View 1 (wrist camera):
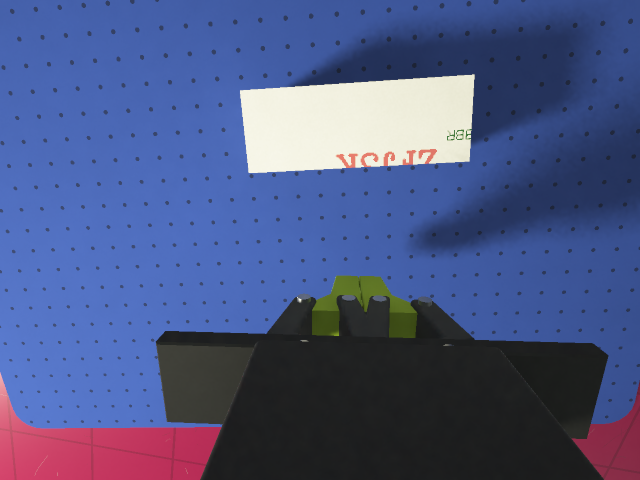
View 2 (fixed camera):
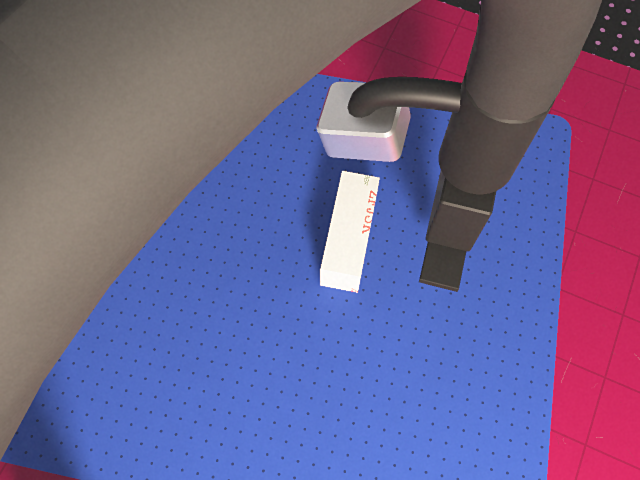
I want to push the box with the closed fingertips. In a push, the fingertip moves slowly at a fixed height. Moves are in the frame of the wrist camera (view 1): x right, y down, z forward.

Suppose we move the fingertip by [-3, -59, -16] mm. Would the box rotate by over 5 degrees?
No

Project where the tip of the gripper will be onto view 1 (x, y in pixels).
[354, 136]

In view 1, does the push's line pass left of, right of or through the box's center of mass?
Through it

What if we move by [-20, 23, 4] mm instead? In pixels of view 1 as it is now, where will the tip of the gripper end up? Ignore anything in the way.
[310, 340]

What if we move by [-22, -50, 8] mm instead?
[306, 172]

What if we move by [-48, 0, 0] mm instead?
[243, 287]
